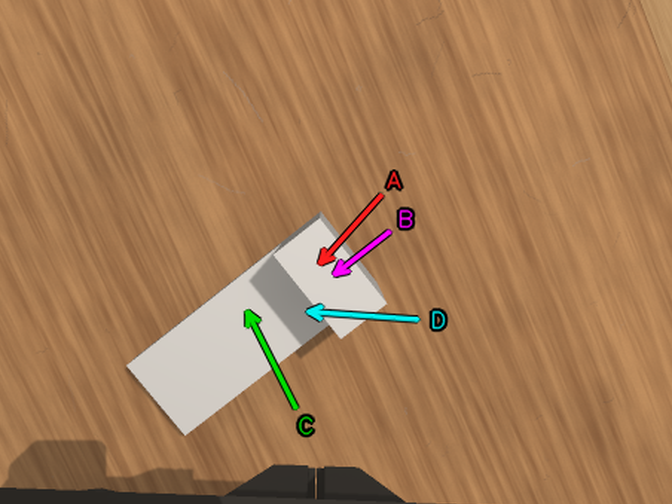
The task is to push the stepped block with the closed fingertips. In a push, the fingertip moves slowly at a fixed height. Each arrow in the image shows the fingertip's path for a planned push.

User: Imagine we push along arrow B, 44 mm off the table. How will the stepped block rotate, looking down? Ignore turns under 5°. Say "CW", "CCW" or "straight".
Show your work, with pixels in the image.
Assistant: The push goes from [389, 232] to [335, 273].
In the image, it goes mostly left.
The center of mass is at [281, 304]. Projected to the push's height, it's at [276, 318].
The push's line passes through the center of mass.
Pushing left, through the center of mass, slides it with almost no turn.
Answer: straight
